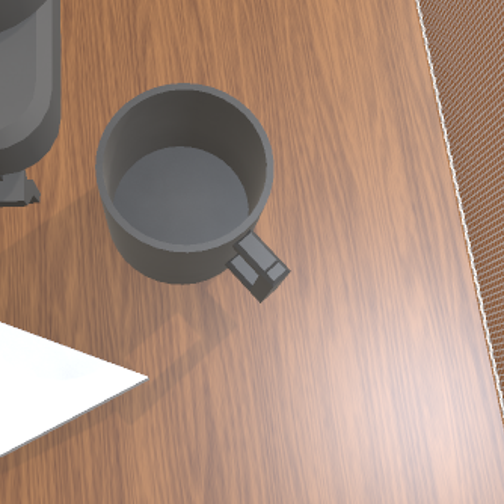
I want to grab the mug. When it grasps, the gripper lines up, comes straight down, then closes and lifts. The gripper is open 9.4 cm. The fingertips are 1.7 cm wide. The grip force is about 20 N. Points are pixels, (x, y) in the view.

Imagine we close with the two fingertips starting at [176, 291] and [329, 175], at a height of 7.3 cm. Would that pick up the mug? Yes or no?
No
